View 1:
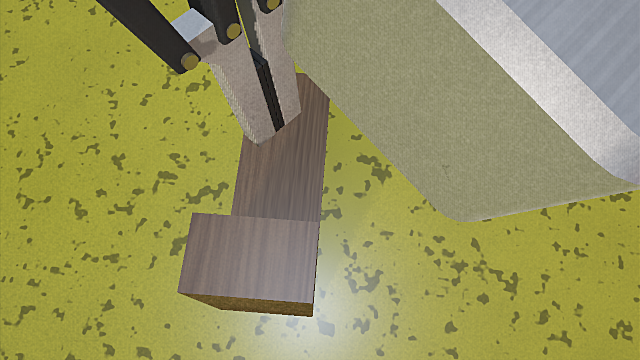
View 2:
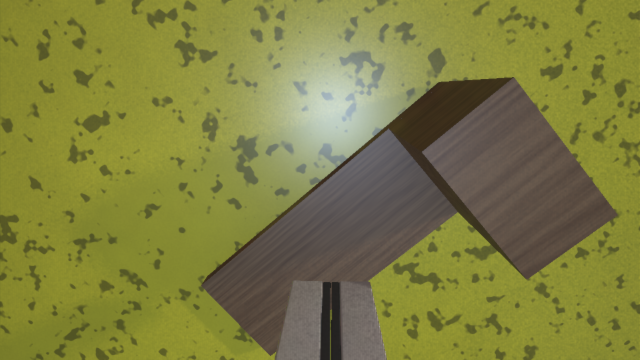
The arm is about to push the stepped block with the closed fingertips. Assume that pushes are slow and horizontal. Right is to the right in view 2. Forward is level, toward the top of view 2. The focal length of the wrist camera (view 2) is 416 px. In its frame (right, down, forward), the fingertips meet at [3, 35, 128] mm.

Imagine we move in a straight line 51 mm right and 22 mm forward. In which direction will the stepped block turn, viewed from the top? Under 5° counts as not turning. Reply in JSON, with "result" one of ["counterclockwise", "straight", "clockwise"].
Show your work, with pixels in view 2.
The push goes from [331, 294] to [506, 228].
In view 2, it goes mostly right.
The center of mass is at [414, 194]. Projected to the push's height, it's at [428, 212].
The push's line passes below the center of mass.
Pushing right, below the center of mass, turns it counterclockwise.
Answer: {"result": "counterclockwise"}

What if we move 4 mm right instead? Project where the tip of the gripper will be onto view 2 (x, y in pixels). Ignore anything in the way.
[344, 295]

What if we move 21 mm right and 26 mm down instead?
[388, 260]
